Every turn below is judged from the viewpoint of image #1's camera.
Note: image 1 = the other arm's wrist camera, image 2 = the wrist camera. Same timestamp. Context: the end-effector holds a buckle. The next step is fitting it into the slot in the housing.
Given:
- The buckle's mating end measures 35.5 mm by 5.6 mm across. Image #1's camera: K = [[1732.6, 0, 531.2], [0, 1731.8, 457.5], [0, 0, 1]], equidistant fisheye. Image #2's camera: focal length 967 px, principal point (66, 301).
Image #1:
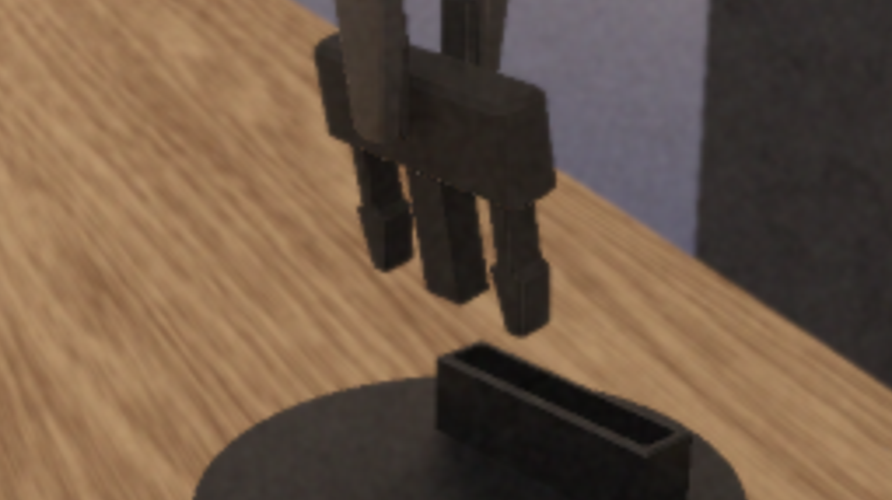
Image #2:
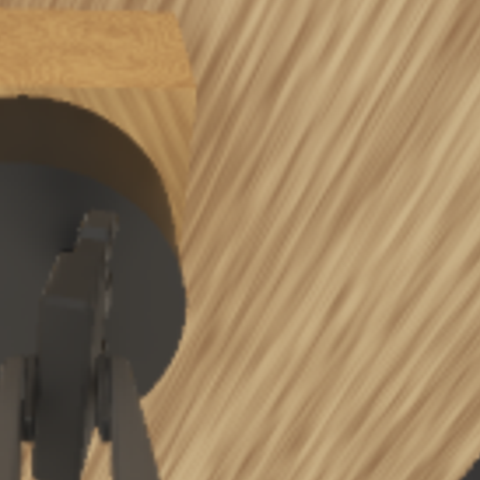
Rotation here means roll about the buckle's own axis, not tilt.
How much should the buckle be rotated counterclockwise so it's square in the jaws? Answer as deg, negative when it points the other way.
3

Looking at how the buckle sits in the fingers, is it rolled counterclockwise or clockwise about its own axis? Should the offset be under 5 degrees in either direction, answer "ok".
ok
